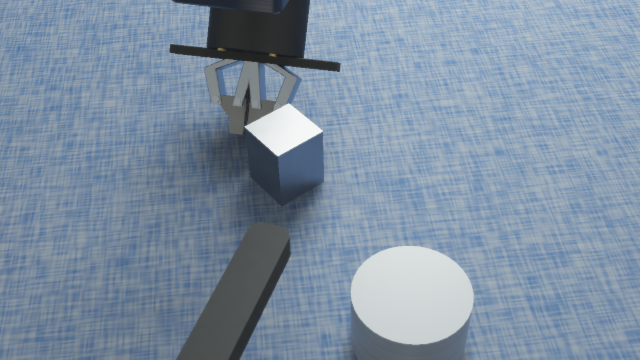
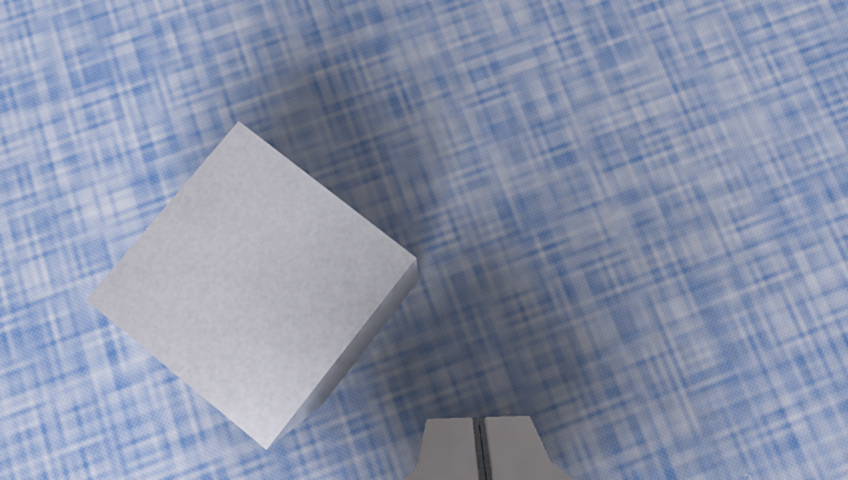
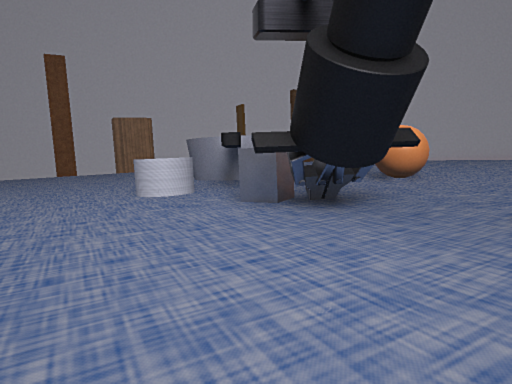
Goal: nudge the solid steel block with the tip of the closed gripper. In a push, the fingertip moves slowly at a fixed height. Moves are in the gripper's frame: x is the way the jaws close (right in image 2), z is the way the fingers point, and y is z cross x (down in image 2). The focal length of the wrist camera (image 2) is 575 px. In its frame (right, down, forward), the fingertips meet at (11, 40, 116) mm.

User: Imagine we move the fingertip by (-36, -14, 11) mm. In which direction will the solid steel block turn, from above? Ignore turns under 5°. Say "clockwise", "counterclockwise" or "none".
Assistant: clockwise
